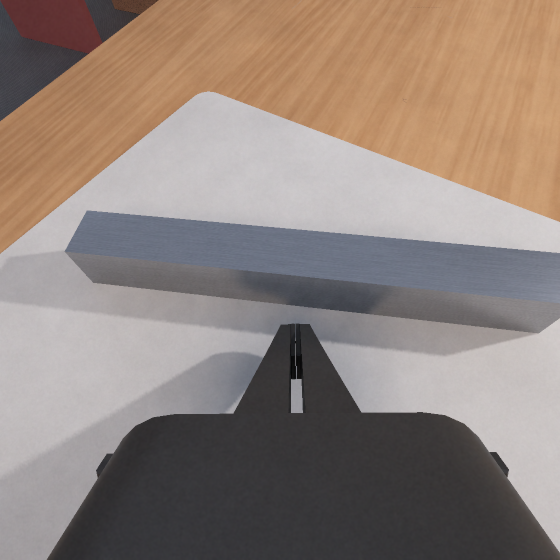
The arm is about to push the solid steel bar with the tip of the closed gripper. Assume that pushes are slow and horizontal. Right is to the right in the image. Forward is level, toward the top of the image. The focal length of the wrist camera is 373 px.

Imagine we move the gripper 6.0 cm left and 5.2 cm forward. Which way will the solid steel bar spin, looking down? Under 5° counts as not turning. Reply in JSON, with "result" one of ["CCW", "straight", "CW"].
{"result": "CW"}

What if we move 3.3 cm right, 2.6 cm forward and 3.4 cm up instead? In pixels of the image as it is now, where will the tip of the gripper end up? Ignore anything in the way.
[375, 239]

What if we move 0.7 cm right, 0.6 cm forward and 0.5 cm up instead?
[310, 317]
